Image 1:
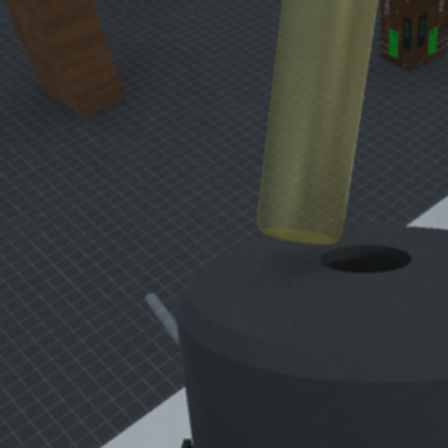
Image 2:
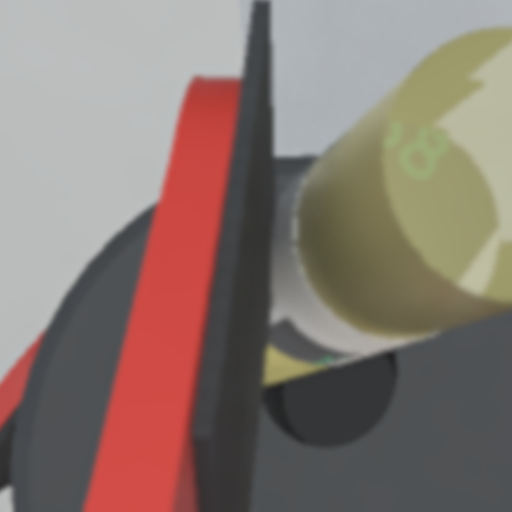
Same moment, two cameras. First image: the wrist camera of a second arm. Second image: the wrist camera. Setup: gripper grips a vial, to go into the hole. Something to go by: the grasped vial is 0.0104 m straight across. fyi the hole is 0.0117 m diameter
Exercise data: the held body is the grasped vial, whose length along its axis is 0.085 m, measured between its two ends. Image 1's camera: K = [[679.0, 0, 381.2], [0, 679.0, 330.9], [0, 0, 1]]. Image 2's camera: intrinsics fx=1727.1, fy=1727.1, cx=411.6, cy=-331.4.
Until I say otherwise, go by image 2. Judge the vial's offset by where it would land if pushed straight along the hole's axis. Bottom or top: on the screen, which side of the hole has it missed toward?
top

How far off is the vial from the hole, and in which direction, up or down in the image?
3.3 mm up

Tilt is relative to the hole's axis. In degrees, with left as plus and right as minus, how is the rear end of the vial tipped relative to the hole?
-12°

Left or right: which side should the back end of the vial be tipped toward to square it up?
Left

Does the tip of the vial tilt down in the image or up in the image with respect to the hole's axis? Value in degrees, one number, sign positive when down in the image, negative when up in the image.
0
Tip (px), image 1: [298, 235]
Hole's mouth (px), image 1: [365, 258]
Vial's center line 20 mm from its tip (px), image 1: [322, 62]
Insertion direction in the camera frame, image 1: [0.00, 0.92, 0.40]
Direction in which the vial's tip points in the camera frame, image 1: [-0.17, 0.95, 0.28]
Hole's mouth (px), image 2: [327, 370]
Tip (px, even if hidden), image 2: [233, 324]
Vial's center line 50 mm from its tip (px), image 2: [345, 259]
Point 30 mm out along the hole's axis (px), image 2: [312, 345]
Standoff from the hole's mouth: 3.5 mm
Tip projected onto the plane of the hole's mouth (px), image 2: [237, 328]
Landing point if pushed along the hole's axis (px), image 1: [300, 263]
